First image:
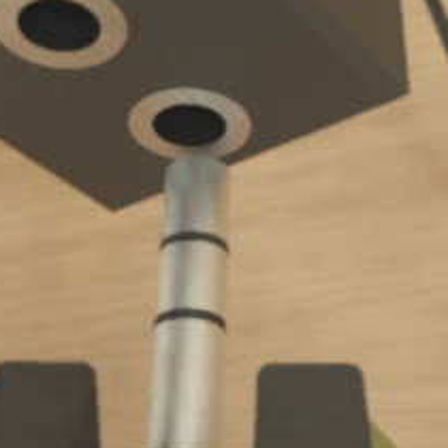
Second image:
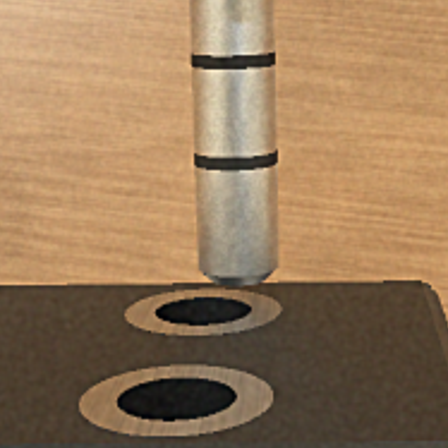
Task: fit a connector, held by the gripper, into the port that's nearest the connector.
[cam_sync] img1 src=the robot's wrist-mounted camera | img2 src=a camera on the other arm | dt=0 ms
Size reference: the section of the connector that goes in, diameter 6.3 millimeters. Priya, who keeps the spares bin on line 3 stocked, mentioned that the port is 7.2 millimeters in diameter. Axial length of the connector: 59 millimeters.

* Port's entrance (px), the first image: (189, 125)
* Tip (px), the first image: (198, 166)
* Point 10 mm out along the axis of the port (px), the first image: (183, 217)
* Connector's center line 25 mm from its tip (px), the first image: (184, 419)
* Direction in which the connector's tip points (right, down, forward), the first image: [0.02, -0.77, 0.64]
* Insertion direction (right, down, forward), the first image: [0.02, -0.77, 0.64]
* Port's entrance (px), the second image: (203, 311)
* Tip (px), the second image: (238, 278)
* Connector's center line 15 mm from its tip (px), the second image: (233, 85)
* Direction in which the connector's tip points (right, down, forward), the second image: [0.02, 0.99, 0.14]
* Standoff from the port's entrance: 1.2 mm
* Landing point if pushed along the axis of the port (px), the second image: (239, 293)
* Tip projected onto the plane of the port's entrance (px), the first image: (199, 155)
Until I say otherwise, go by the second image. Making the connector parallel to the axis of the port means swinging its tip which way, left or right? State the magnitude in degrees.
0 deg
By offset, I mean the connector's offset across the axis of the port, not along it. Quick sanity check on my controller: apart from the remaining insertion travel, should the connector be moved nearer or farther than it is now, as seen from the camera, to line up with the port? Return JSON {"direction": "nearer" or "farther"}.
{"direction": "nearer"}
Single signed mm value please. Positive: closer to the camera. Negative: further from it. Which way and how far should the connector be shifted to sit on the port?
4.3
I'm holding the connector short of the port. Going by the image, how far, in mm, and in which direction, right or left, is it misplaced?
2.7 mm, right
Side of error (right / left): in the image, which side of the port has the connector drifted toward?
Right
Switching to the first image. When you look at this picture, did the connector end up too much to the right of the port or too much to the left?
right
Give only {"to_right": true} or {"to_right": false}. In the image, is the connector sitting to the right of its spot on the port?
{"to_right": true}
